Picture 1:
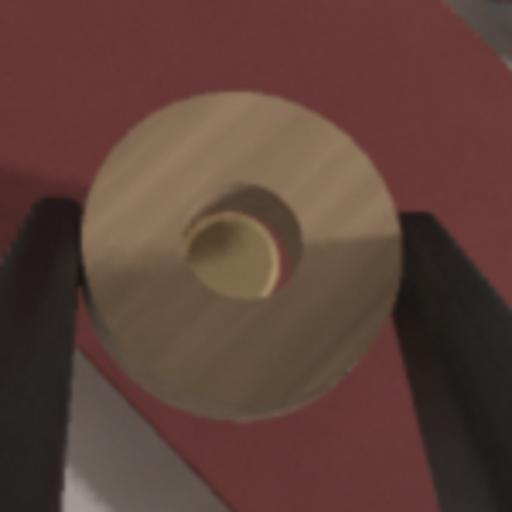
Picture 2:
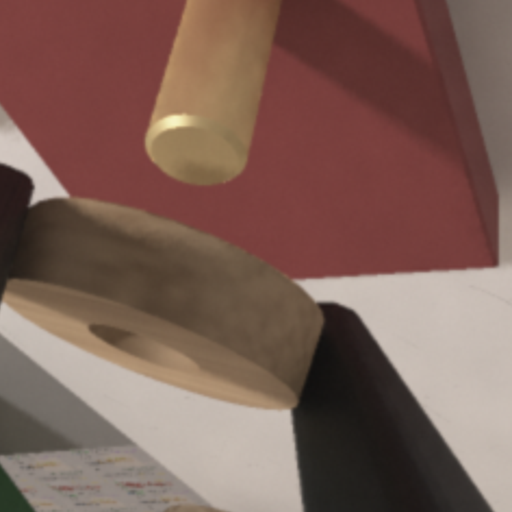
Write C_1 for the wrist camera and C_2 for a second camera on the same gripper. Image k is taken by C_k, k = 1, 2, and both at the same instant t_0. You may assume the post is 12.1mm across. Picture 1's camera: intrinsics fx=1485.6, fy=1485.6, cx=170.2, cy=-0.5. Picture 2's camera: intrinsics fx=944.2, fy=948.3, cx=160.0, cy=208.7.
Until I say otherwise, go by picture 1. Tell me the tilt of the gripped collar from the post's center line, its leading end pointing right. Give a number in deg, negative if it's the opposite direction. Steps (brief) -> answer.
Leading end at (232, 265)
10 mm back along its center line: (244, 236)
If it were straight, that would be at (240, 267)
The difference has a component of 4.8 px right
At about 9.78 px/mm, that's 4.8 / 9.78 = 0.5 mm
Its rear end leans asin(0.5 / 10) = 3° that way, so its leading end points left
Answer: -3

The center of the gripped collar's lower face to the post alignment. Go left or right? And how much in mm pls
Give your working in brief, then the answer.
Leading end at (232, 265), post at (229, 263)
Gap along the axis ≈ 15.6 mm
Pushed straight on, it lands at (221, 263)
Its miss has a component of 7.8 px left
Scale that way ≈ 8.41 px/mm
Offset = 7.8 / 8.41 = 0.9 mm
Answer: right, 0.9 mm

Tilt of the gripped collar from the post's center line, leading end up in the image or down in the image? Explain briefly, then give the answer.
Leading end at (232, 265)
10 mm back along its center line: (244, 236)
If it were straight, that would be at (240, 267)
The difference has a component of 30.3 px up in the image
At about 9.94 px/mm, that's 30.3 / 9.94 = 3.0 mm
Its rear end leans asin(3.0 / 10) = 17° that way, so its leading end points down in the image
Answer: down
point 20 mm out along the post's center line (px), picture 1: (244, 266)
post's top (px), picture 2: (194, 156)
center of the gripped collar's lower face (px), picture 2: (173, 270)
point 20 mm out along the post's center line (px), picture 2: (156, 302)
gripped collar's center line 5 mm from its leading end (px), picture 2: (156, 314)
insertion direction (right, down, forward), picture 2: [0.22, -0.78, 0.58]
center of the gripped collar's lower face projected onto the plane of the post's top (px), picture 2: (201, 159)
